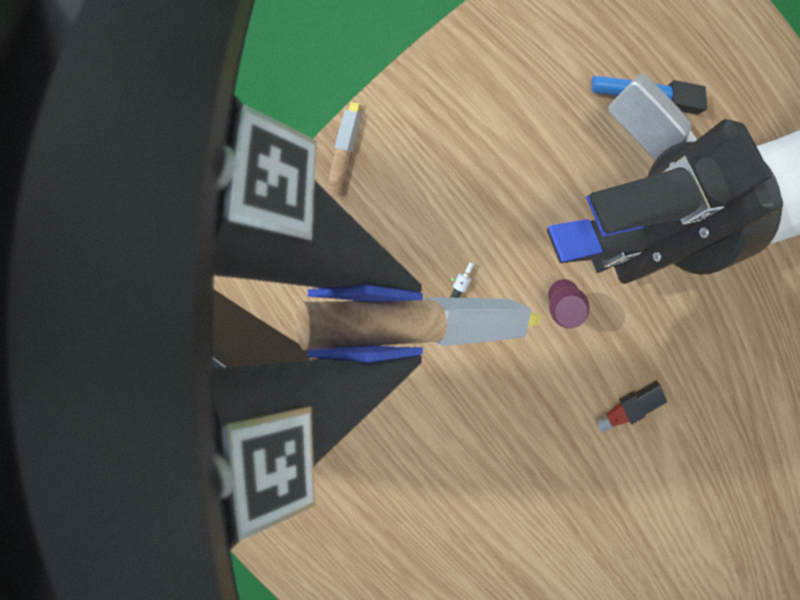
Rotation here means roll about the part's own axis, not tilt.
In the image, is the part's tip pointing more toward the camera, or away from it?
away
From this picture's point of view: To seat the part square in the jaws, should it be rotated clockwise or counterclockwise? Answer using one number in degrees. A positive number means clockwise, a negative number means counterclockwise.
-19
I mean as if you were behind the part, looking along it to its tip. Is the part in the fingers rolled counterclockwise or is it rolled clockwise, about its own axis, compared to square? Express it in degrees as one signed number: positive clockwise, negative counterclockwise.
19
